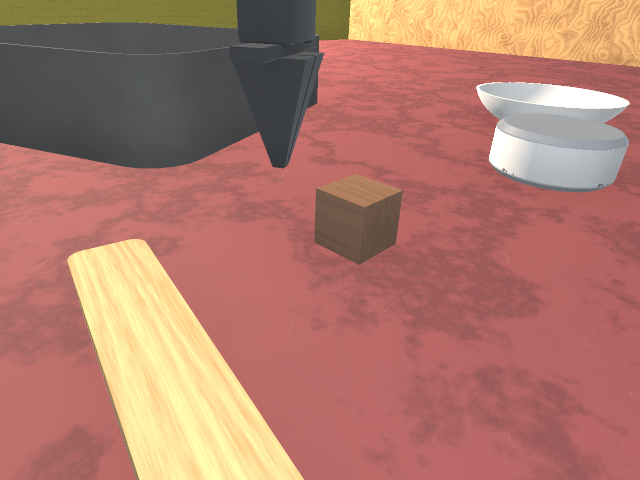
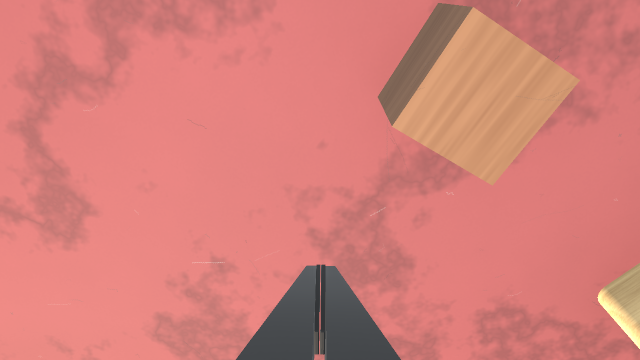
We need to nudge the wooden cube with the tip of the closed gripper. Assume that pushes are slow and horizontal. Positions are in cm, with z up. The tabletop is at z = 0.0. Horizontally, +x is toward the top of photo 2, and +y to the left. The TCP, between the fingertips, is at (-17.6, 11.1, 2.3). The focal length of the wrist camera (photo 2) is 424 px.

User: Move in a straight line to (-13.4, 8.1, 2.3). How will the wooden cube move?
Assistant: It slides along with almost no turn.
